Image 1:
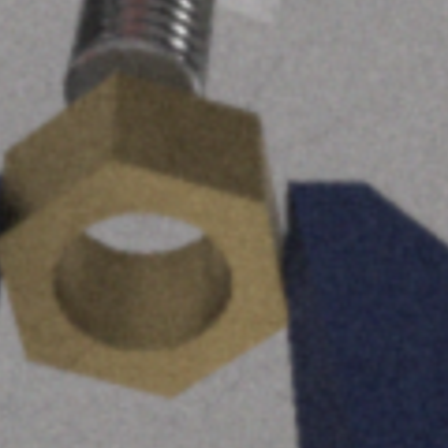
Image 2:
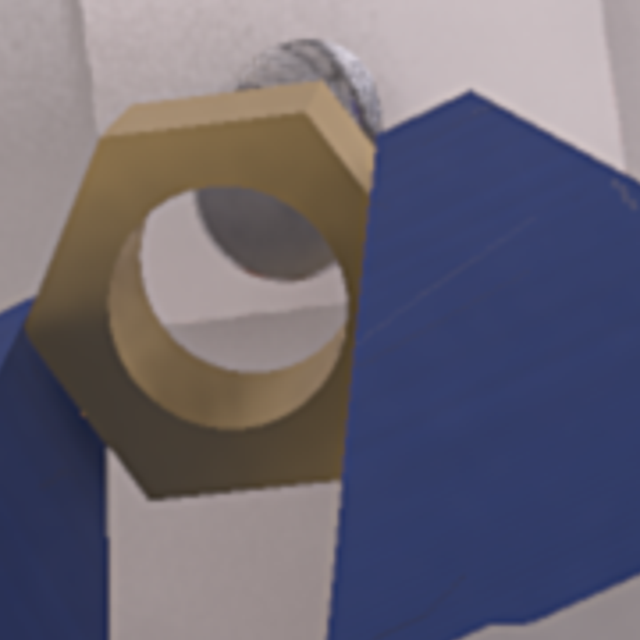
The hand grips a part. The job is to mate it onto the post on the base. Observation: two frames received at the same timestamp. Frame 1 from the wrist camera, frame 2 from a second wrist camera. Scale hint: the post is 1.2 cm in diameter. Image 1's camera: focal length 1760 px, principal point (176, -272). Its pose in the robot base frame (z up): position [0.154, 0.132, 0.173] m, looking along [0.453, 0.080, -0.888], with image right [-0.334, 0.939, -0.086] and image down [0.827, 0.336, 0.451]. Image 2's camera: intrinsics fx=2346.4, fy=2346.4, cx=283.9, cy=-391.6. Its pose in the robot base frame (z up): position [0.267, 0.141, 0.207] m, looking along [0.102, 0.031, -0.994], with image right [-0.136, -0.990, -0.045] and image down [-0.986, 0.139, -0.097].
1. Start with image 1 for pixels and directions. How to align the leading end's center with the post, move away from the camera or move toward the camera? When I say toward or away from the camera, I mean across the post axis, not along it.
away

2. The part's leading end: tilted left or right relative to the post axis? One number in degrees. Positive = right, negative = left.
-5

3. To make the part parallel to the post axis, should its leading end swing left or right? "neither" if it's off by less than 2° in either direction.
right

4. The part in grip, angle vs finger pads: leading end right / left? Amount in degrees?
0°

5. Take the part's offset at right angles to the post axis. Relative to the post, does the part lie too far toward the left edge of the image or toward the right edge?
It lies too far toward the right edge.

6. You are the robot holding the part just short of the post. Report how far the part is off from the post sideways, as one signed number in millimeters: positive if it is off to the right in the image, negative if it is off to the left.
+2 mm

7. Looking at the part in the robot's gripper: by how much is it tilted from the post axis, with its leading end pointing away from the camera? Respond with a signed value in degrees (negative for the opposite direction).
2

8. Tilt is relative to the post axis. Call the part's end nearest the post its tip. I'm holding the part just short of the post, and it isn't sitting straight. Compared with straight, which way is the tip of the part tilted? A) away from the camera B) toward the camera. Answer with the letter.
A

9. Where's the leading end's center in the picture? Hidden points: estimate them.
(145, 188)

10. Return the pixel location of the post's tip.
(132, 101)

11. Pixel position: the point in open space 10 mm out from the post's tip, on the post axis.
(118, 184)

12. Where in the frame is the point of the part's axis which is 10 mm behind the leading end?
(142, 282)

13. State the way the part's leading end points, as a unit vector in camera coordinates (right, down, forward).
[0.00, -0.43, 0.90]

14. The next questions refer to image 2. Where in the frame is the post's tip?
(284, 188)

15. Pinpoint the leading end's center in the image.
(250, 260)

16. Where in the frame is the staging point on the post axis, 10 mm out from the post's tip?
(276, 214)

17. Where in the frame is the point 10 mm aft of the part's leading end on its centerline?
(227, 306)

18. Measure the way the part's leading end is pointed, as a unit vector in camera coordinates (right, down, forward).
[0.11, 0.03, 0.99]

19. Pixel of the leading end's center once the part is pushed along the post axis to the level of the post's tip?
(261, 225)

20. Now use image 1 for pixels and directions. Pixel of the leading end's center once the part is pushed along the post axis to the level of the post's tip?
(160, 89)

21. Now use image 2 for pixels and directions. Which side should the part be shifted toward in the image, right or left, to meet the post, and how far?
Right, 1 mm

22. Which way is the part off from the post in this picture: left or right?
left

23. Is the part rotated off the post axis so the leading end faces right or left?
right
